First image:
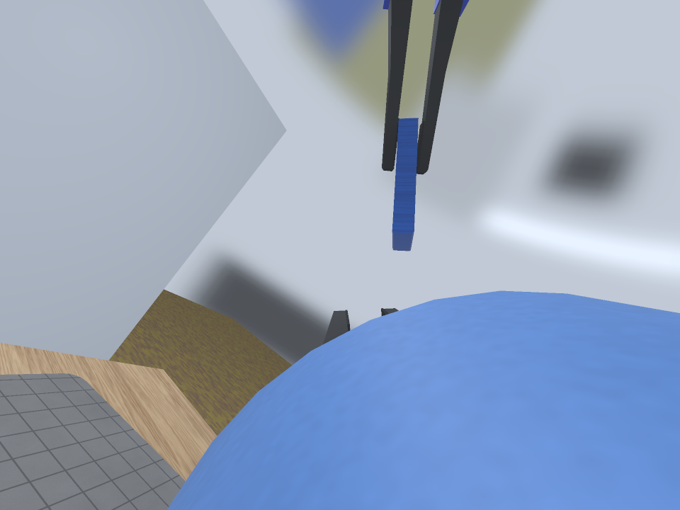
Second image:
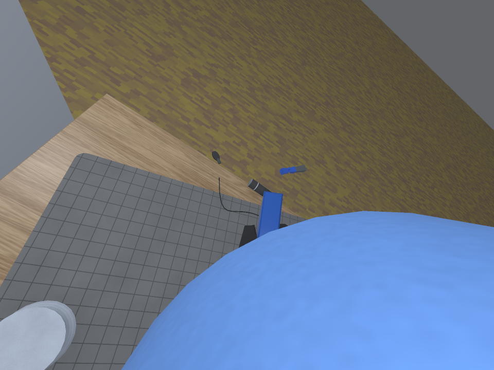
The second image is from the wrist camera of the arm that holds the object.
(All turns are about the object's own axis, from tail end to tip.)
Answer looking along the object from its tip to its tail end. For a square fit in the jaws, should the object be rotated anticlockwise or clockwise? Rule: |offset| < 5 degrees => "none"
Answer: Clockwise
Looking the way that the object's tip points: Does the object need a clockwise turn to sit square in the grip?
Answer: No
